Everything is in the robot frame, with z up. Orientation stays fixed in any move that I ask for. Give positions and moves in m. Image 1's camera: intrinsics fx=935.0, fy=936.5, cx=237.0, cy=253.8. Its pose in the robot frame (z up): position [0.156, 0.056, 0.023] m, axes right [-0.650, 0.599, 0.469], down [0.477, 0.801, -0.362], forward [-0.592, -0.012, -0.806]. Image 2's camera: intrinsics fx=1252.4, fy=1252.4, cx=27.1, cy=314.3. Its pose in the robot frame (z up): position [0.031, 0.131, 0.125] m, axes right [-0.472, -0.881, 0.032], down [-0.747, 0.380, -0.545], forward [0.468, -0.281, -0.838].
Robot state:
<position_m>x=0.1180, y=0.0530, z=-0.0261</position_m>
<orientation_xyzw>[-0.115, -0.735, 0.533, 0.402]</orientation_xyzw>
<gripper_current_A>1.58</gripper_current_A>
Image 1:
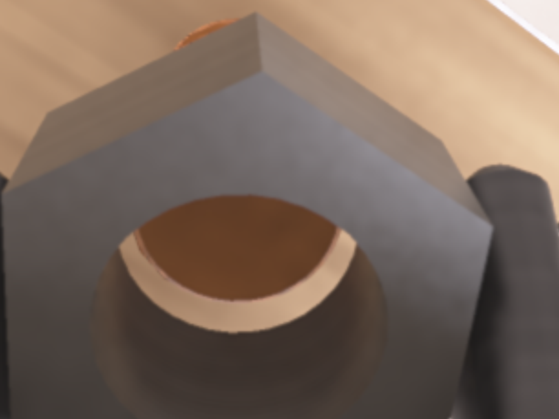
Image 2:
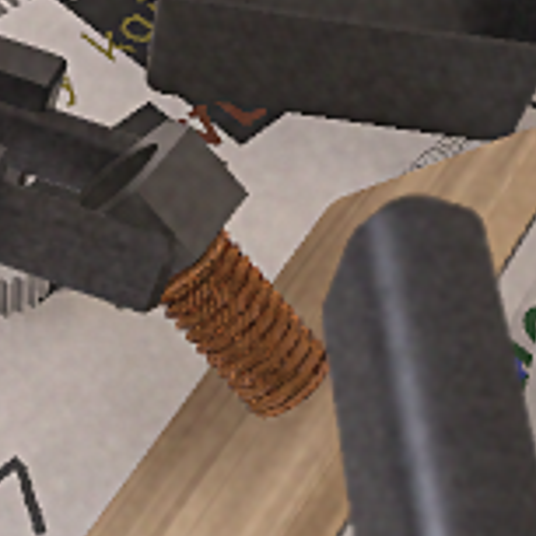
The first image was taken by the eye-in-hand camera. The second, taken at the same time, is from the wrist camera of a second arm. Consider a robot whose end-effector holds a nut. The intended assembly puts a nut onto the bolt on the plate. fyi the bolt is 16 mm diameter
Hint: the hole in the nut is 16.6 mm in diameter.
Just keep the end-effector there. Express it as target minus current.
x=0.0000, y=0.0000, z=0.0000
